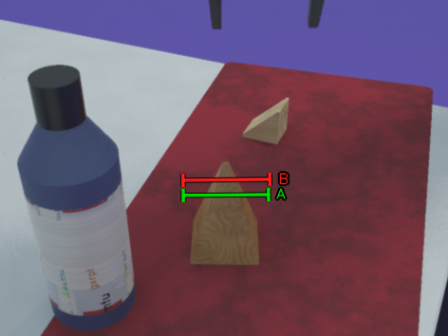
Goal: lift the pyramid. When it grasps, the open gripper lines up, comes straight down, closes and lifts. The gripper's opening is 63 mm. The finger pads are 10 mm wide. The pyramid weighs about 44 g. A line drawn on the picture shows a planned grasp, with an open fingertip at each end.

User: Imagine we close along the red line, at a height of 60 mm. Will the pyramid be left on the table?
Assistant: No
